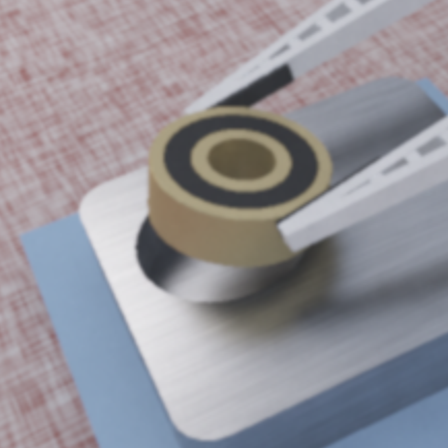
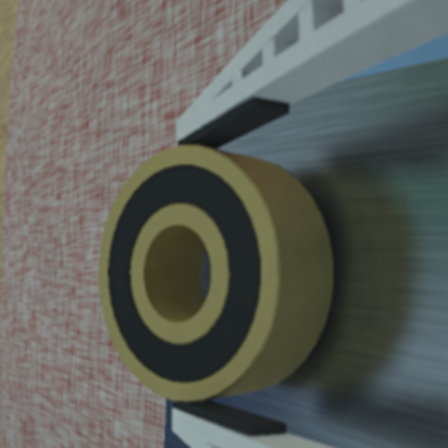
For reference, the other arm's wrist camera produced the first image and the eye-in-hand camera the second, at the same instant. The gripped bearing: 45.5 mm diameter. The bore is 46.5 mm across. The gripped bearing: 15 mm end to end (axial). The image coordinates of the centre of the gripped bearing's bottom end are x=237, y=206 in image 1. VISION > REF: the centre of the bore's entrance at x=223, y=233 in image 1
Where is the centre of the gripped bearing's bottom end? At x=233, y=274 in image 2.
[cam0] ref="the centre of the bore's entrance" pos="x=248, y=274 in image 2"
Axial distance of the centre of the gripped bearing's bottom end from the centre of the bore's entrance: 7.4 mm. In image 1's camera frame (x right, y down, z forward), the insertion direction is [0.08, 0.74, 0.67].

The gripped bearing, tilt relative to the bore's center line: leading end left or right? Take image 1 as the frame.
left

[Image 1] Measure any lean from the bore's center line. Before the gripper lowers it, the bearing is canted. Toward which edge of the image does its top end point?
Right
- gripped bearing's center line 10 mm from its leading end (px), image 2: x=196, y=273
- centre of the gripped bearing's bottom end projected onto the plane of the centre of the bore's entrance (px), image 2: x=263, y=275

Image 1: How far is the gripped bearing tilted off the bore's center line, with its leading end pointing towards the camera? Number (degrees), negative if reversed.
2

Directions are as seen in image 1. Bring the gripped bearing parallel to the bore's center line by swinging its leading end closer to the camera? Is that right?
no
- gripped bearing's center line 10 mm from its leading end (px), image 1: x=240, y=175
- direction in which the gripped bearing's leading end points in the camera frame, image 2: [0.72, -0.07, 0.69]
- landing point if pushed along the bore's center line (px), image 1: x=241, y=225
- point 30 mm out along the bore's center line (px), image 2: x=114, y=267

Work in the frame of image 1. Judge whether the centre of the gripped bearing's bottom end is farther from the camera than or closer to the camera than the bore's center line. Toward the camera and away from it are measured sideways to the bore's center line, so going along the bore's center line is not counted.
farther

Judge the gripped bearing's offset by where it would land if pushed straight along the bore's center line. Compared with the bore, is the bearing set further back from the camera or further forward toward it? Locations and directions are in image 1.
Further back
